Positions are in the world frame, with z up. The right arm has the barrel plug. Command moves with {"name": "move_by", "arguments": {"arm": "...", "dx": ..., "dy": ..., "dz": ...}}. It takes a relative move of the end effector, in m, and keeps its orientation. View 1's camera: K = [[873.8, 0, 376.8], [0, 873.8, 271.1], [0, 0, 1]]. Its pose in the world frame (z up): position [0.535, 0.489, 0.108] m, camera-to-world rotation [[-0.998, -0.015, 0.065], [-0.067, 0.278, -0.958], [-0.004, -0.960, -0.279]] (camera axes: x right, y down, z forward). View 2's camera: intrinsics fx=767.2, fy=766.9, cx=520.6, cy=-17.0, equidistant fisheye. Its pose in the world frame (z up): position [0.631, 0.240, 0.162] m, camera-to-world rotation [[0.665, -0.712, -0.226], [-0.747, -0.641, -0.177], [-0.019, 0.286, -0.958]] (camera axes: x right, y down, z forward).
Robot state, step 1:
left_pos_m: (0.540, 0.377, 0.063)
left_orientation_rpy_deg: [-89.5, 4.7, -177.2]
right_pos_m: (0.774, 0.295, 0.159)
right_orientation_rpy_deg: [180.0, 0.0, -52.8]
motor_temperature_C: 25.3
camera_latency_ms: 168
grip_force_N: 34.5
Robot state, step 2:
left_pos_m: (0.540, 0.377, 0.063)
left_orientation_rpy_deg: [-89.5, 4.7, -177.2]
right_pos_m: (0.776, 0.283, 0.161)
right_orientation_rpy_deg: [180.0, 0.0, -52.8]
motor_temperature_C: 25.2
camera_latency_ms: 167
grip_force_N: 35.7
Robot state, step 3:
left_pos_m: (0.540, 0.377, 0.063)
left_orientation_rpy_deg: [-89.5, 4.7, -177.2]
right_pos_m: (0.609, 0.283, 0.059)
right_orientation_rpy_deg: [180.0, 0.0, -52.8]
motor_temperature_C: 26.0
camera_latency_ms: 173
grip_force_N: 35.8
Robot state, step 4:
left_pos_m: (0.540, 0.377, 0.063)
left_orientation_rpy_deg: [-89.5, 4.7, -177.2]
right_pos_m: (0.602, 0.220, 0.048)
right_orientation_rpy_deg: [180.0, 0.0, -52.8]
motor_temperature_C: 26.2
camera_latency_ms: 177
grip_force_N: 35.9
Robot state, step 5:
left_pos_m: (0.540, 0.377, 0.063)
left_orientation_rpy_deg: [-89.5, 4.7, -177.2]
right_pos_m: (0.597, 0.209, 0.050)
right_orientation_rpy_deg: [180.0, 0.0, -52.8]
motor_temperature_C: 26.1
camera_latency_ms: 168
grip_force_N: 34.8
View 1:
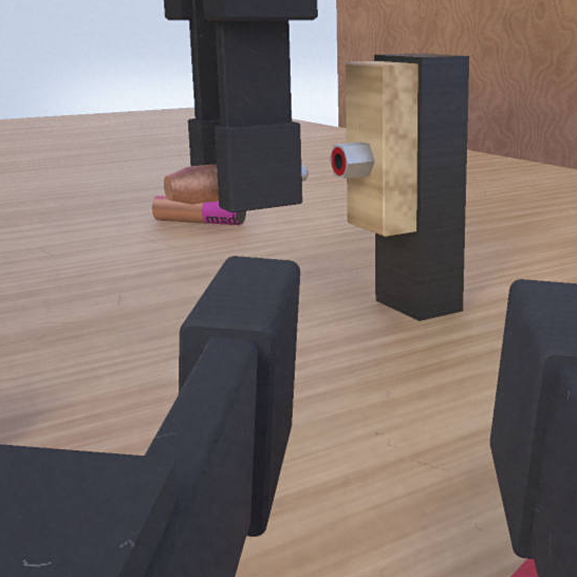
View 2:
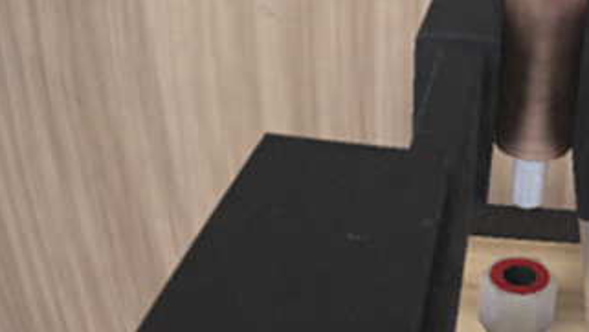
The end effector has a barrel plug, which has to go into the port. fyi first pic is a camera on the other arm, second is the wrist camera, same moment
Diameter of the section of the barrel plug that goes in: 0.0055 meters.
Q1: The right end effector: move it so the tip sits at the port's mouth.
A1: {"name": "move_by", "arguments": {"arm": "right", "dx": -0.011, "dy": -0.008, "dz": 0.003}}
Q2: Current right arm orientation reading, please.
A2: [180.0, 0.0, -52.8]
